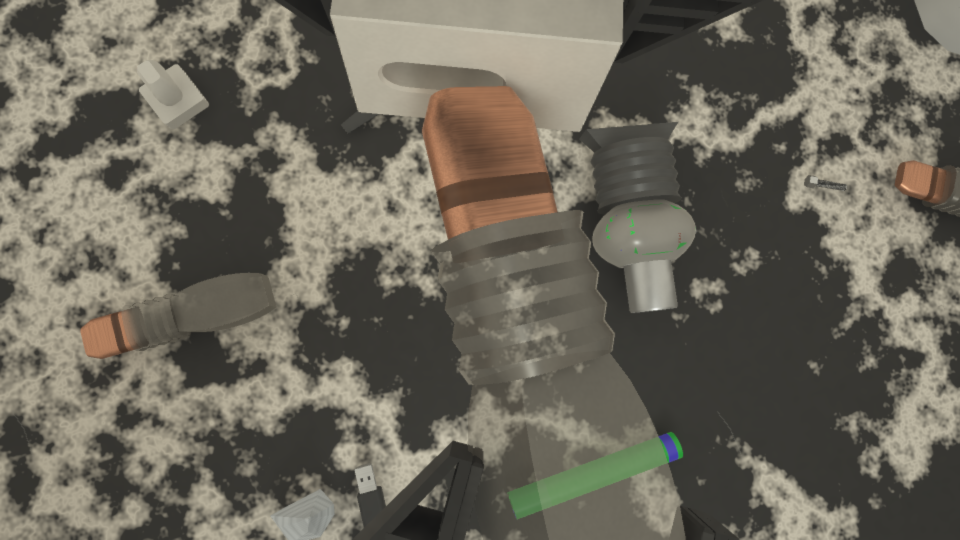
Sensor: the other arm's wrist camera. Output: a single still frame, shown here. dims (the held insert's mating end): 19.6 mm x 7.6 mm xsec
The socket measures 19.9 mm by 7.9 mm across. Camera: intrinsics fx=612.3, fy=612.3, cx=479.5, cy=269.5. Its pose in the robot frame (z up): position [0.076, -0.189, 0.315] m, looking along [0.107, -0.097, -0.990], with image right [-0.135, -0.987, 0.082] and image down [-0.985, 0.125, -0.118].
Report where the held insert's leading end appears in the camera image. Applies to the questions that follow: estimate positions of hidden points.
(471, 94)
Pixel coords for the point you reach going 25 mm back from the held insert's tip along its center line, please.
(509, 246)
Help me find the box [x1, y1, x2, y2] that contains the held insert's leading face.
[429, 86, 511, 102]
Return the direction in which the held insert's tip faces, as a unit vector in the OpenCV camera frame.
[-0.24, -0.97, 0.08]
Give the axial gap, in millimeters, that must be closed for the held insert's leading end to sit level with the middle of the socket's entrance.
3 mm
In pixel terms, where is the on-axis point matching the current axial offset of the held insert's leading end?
(440, 98)
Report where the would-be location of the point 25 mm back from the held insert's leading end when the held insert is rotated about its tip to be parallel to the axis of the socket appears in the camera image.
(459, 245)
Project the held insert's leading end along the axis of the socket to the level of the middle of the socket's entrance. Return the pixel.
(473, 76)
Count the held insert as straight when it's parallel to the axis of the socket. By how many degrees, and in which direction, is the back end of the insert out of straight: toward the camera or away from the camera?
7°, away from the camera
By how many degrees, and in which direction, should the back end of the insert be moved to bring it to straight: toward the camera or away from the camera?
7°, toward the camera
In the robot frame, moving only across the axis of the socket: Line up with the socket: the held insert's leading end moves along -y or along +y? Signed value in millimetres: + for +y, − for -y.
5
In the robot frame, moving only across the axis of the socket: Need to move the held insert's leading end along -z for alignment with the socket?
Yes
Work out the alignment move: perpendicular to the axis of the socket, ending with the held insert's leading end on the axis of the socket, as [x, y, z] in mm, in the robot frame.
[0.8, 4.8, -2.4]
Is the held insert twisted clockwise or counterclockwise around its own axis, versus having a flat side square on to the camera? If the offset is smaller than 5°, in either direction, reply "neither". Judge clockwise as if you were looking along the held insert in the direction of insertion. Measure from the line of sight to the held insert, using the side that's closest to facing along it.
Clockwise
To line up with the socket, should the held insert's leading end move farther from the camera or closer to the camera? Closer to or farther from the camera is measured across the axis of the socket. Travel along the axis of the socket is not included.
Farther
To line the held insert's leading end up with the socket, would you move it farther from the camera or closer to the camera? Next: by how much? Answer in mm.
2 mm farther
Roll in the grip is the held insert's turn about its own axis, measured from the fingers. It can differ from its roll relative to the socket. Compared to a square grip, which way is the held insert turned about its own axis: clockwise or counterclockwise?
Clockwise
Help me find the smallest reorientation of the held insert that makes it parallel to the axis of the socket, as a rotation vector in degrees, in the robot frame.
[0, 7, -18]
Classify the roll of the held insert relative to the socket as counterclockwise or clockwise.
Clockwise
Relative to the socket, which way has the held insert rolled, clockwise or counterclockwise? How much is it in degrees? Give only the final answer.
25° clockwise
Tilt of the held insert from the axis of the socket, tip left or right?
Left
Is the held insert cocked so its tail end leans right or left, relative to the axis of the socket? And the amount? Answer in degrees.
18° right
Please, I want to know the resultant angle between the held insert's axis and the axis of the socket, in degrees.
20
